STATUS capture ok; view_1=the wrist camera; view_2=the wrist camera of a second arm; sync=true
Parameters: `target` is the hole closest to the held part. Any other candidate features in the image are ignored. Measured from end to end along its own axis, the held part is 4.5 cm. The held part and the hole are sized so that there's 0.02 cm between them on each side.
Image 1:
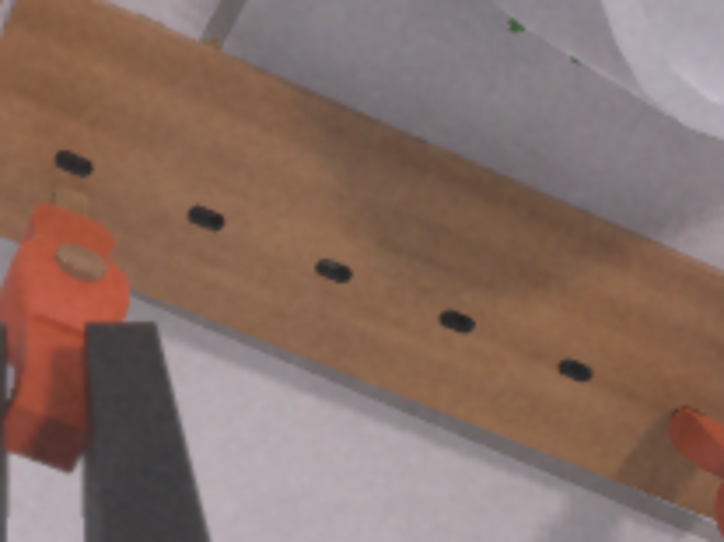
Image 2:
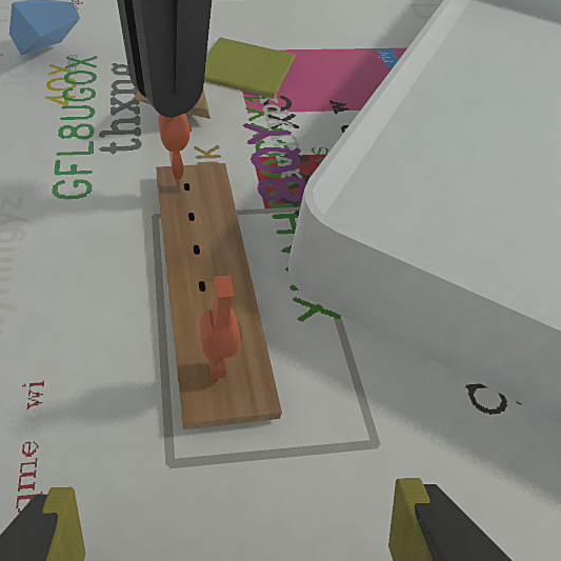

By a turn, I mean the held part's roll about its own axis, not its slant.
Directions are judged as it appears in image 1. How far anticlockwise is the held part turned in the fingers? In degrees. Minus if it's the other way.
-21.3
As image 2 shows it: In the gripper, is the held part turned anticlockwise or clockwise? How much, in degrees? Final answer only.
Clockwise, 21.3 deg
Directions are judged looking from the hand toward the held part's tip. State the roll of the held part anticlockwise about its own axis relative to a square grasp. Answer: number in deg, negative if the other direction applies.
-21.3
